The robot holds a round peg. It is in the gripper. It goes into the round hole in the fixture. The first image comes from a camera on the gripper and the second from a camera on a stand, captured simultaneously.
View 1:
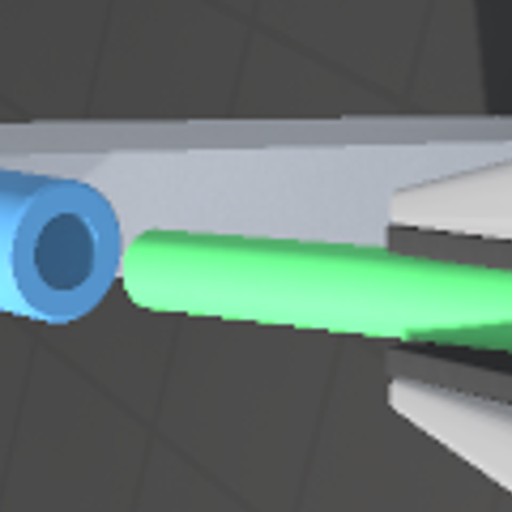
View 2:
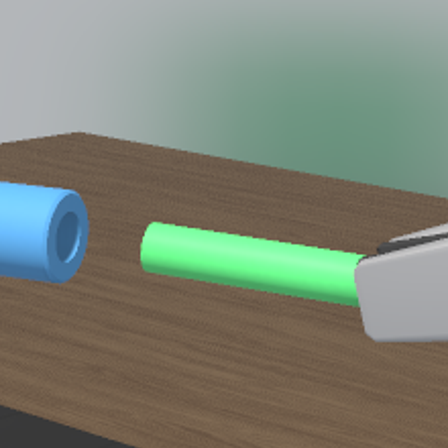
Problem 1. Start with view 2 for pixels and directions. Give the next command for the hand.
Swing the round peg's rear end 4° toward the camera, pivoting on its tip. Then slide it straight in.
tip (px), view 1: (153, 268)
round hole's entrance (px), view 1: (67, 251)
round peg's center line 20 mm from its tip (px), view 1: (349, 287)
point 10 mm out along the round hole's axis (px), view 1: (146, 267)
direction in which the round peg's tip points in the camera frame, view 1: [-0.71, 0.00, 0.70]
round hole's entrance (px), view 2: (68, 237)
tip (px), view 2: (150, 247)
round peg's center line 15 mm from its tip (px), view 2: (271, 266)
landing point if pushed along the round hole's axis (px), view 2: (68, 236)
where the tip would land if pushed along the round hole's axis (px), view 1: (66, 251)
